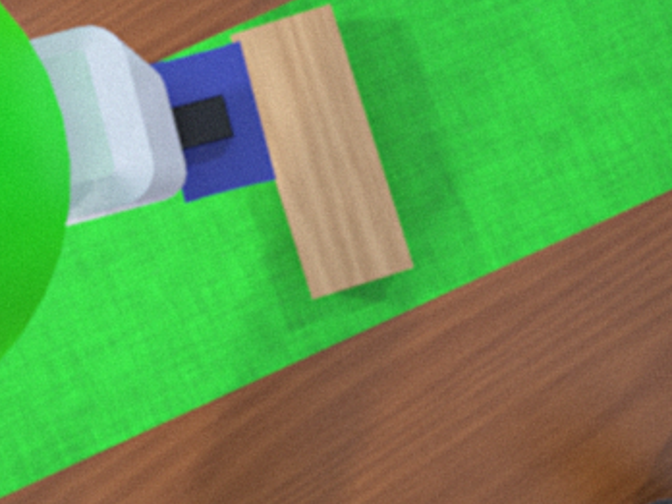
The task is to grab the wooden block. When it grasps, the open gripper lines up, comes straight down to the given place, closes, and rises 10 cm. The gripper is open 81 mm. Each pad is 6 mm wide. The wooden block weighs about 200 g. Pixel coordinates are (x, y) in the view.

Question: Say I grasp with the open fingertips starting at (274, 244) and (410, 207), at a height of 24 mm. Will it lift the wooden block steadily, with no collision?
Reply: Yes.
